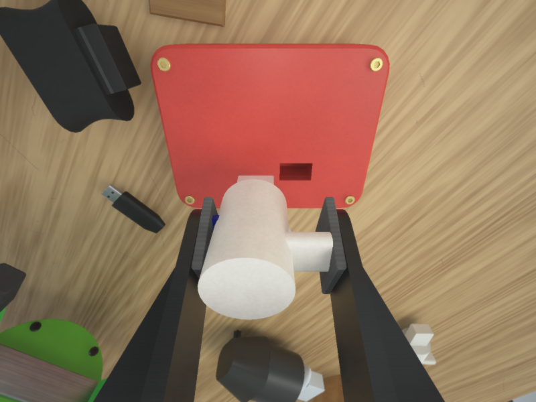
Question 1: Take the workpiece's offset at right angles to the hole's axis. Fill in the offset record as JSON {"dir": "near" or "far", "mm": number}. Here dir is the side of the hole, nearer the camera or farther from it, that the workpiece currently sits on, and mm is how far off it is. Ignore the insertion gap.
{"dir": "near", "mm": 2.1}

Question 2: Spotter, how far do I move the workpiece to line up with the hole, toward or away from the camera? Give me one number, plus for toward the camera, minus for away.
-2.1 mm

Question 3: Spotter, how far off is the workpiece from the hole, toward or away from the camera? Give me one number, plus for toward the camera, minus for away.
+2.1 mm

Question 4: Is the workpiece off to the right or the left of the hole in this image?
The left
